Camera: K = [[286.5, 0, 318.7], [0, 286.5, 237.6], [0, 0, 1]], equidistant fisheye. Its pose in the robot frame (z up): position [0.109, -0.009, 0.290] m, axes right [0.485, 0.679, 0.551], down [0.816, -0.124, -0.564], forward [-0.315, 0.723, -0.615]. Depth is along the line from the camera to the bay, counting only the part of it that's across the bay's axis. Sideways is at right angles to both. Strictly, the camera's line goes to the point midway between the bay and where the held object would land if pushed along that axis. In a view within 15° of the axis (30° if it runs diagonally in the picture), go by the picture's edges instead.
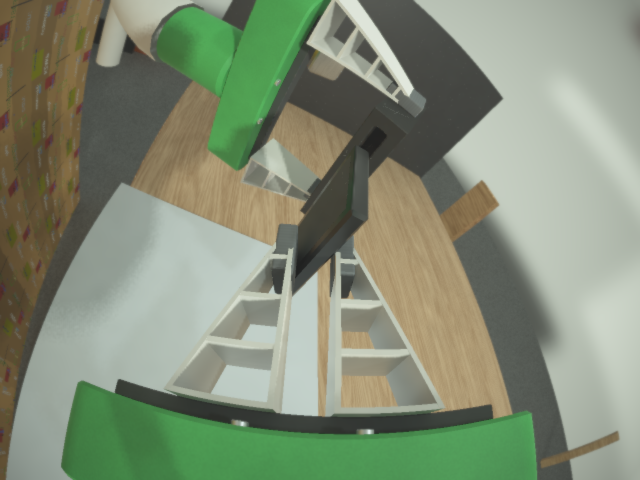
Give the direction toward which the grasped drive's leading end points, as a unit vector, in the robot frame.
[-0.74, 0.67, 0.07]

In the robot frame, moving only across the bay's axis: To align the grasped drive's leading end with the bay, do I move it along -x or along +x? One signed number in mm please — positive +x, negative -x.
0.0

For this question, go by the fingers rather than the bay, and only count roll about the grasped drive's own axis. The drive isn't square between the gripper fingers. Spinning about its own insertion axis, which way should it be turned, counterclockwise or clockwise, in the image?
counterclockwise

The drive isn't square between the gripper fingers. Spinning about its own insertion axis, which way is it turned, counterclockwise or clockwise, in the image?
clockwise

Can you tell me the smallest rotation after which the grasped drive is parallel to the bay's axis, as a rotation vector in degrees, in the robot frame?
[5, 8, -19]
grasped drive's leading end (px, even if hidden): (325, 196)
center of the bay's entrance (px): (347, 172)
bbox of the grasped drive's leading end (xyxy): [295, 146, 365, 234]
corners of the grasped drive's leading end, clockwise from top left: (356, 146), (365, 151), (302, 234), (295, 230)
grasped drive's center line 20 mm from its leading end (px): (320, 222)
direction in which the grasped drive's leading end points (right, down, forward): [0.13, -0.73, 0.67]
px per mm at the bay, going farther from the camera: 1.3
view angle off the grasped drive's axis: 39°

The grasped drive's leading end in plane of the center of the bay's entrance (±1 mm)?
no
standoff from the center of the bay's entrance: 27.9 mm
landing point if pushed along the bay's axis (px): (347, 172)
